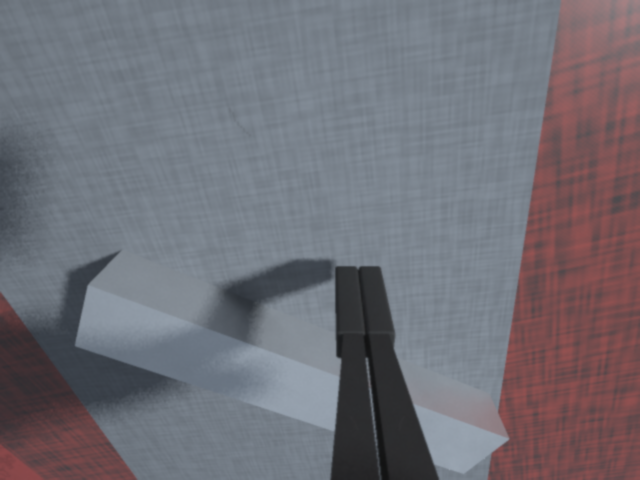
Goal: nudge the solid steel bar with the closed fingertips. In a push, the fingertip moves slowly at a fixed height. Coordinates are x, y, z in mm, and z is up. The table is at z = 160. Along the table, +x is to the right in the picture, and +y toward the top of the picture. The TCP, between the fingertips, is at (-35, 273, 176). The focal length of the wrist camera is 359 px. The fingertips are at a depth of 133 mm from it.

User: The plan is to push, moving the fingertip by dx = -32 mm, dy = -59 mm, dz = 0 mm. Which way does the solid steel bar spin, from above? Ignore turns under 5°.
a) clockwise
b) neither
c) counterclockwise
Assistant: c

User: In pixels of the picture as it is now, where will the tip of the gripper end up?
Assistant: (280, 382)

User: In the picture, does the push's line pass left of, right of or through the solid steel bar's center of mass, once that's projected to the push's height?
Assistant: Left of it
